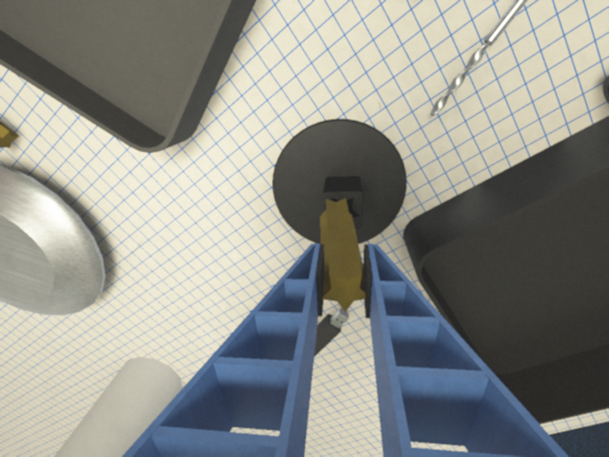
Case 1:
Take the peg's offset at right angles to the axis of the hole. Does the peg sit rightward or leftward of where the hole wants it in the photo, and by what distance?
Leftward, 3 mm

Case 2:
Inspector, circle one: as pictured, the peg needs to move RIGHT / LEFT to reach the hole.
Right

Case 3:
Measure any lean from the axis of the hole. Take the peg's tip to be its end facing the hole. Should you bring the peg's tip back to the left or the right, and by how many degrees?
The right, 4°

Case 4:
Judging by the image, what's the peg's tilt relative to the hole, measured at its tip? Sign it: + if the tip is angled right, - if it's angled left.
-4°

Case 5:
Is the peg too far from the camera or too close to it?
Too close to the camera, by 1 mm.

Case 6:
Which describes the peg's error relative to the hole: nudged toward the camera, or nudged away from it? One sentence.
It's nudged toward the camera.
